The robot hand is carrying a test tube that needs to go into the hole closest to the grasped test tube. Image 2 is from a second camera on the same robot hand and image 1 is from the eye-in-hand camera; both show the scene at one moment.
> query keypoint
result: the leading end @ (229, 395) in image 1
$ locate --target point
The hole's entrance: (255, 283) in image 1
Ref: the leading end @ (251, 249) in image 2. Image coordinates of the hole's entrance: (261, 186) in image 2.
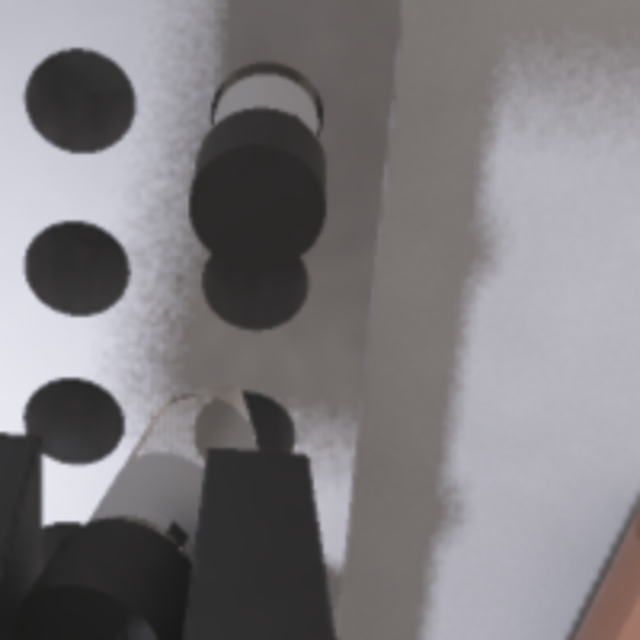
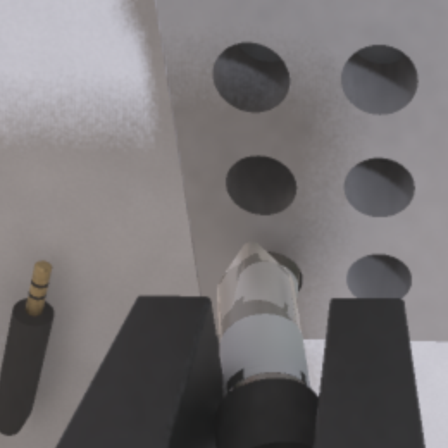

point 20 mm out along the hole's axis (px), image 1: (245, 386)

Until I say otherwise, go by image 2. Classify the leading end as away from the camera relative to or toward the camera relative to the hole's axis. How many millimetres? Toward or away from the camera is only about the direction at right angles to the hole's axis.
2.3 mm toward

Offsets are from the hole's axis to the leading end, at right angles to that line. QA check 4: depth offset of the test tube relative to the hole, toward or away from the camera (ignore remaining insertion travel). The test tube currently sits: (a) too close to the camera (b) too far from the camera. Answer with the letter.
a
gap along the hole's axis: 18.2 mm
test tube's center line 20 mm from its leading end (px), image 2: (262, 355)
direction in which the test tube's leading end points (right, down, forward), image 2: [-0.19, -0.60, 0.78]
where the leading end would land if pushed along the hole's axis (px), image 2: (269, 174)
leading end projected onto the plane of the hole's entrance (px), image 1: (240, 300)

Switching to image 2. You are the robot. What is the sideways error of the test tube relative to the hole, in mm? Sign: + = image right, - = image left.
+0.7 mm

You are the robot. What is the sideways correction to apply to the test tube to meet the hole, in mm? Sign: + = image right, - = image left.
-0.7 mm

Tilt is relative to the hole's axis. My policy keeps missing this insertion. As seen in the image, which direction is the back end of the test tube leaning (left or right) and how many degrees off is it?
Right, 12 degrees

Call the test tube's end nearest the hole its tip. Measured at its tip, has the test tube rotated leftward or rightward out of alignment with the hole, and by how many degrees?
Leftward, 12°
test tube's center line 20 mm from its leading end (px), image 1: (162, 516)
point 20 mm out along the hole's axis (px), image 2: (240, 269)
